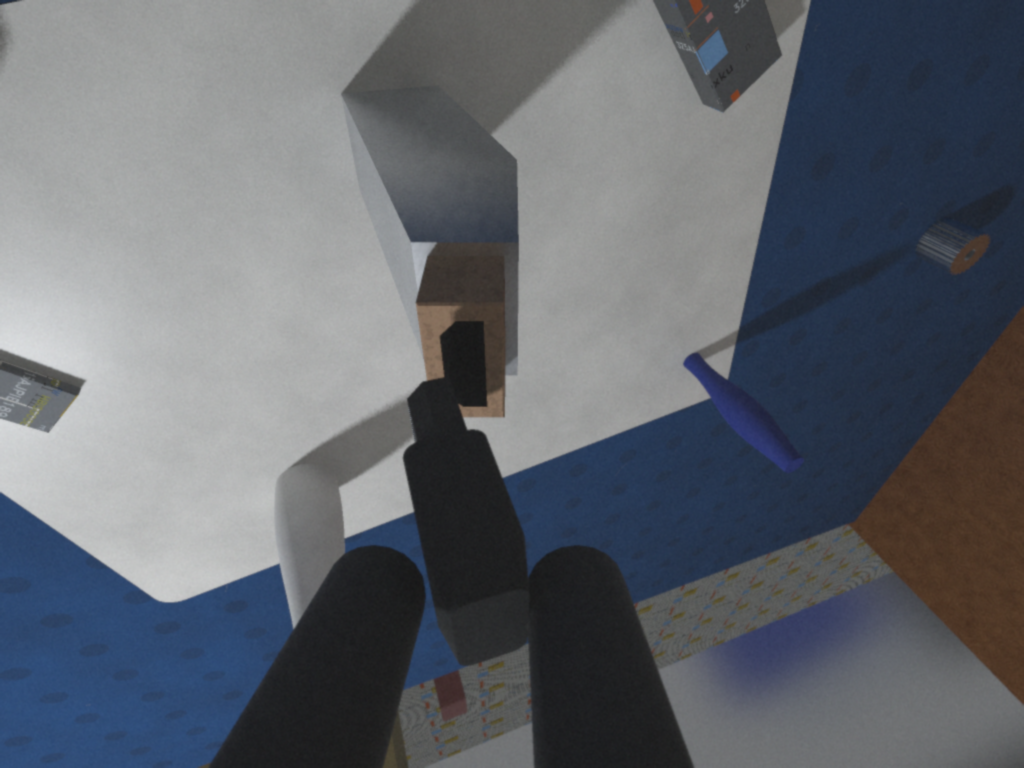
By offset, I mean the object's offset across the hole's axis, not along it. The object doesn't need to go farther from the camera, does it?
No, it doesn't.
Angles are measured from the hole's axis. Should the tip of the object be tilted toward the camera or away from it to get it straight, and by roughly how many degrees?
Toward the camera, 3.7°
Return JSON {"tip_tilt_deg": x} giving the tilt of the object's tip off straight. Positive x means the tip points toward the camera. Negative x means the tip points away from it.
{"tip_tilt_deg": -3.7}
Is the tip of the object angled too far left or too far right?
Too far left
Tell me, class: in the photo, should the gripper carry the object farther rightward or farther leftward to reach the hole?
It should carry it farther rightward.
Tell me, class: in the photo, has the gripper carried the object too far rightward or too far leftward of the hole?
It has carried it too far leftward.
